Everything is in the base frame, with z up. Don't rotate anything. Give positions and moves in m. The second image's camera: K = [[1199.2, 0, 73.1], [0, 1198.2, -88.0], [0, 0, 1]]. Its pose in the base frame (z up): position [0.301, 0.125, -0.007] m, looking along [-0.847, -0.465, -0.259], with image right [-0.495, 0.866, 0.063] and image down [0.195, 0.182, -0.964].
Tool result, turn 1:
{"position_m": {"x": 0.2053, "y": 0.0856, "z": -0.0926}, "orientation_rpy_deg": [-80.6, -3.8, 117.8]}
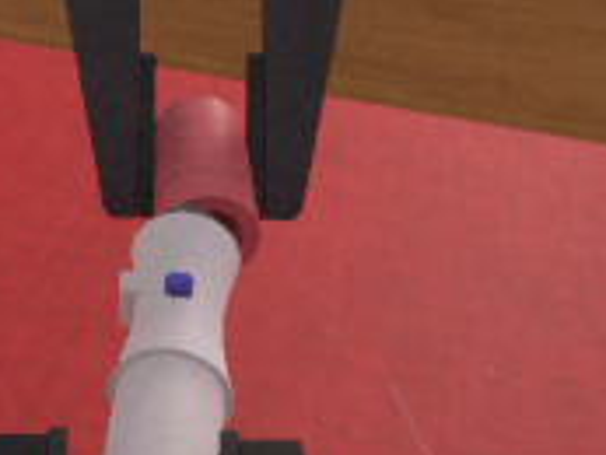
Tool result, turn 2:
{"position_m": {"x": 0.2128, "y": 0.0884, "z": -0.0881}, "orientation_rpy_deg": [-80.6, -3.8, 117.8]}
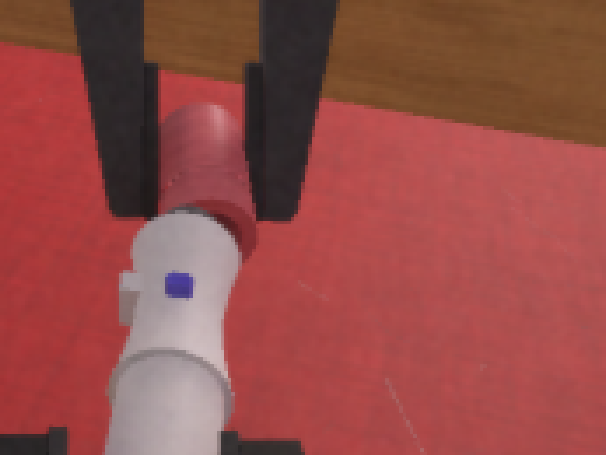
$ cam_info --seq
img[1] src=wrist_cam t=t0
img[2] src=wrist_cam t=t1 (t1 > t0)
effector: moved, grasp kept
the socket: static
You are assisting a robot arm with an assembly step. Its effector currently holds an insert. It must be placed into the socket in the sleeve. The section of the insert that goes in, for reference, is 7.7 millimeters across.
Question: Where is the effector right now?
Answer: {"x": 0.2128, "y": 0.0884, "z": -0.0881}

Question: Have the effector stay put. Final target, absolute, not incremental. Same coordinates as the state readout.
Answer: {"x": 0.2128, "y": 0.0884, "z": -0.0881}

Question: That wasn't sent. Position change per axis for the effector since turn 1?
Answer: {"x": 0.0075, "y": 0.0028, "z": 0.0045}
